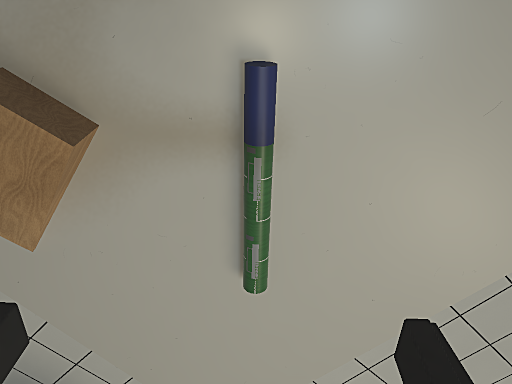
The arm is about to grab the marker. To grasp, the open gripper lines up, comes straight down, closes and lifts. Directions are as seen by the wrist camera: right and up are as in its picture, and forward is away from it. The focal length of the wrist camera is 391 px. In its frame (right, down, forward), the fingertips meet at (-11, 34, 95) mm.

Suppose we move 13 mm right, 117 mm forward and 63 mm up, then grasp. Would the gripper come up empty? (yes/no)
no

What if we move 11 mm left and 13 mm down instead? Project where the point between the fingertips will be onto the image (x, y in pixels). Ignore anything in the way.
(164, 381)
